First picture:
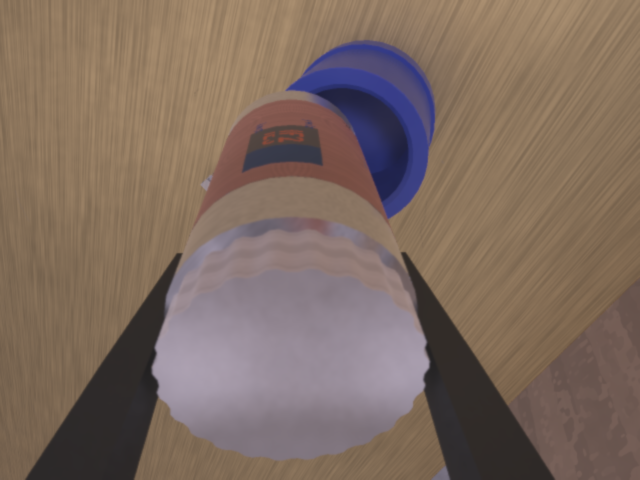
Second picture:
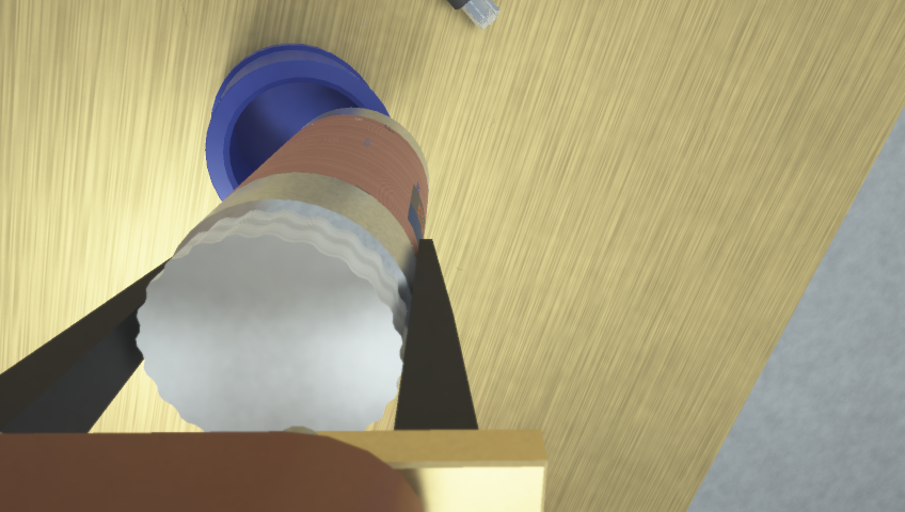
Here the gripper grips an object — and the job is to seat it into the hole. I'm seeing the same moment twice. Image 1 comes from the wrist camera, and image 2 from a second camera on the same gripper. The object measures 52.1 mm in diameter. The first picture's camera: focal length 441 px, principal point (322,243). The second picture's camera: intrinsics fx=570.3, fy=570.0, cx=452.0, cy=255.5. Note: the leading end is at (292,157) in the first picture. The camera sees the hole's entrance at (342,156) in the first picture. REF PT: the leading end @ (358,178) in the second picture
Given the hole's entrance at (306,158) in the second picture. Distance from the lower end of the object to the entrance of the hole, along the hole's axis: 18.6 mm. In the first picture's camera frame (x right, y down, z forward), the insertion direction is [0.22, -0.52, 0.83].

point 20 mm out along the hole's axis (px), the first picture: (333,174)
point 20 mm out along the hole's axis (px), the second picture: (310,171)
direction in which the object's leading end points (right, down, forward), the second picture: [0.00, -0.42, 0.91]
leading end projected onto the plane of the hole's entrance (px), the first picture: (305,141)

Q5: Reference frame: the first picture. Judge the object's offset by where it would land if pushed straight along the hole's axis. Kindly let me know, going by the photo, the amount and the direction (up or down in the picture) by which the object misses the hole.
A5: Up, 5 mm

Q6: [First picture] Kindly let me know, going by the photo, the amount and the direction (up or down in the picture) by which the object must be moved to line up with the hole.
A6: Down, 5 mm

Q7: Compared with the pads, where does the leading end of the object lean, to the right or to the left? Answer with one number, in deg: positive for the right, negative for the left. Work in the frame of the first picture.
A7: 0
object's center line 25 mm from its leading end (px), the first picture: (293,182)
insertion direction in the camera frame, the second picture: [-0.28, -0.39, 0.88]
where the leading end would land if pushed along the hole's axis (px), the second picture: (351,166)
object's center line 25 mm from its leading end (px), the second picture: (347,201)
